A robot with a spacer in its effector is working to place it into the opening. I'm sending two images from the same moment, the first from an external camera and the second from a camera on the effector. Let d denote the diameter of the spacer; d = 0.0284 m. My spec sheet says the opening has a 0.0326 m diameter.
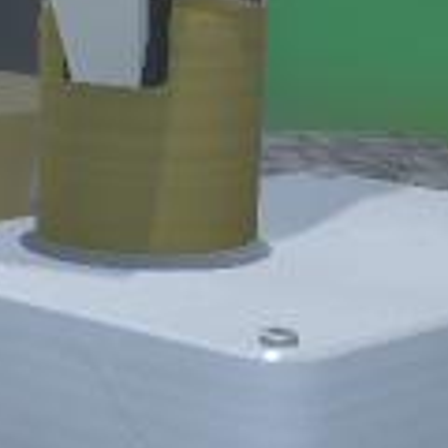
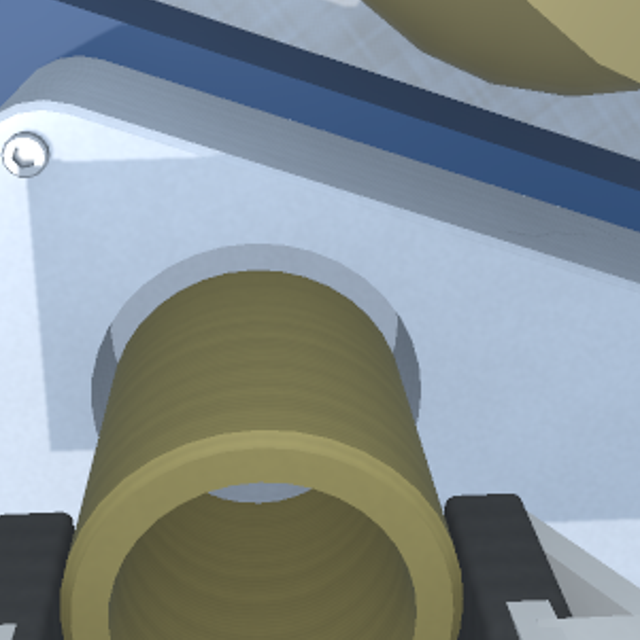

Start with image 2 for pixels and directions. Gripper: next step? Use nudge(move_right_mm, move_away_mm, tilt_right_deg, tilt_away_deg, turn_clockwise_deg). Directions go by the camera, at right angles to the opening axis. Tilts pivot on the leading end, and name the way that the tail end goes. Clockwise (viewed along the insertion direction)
nudge(0.0, 0.0, 0, 1, 0)
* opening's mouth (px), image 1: (145, 244)
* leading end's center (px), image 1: (146, 232)
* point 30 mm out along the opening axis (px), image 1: (155, 9)
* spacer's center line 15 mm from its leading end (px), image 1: (150, 116)
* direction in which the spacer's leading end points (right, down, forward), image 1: [-0.03, 0.97, 0.24]
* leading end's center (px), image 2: (257, 405)
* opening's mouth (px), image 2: (257, 397)
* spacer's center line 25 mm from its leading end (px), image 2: (262, 574)
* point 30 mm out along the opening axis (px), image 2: (263, 610)
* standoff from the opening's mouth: 1.6 mm
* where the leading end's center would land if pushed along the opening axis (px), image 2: (257, 397)
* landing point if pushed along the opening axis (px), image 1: (145, 244)
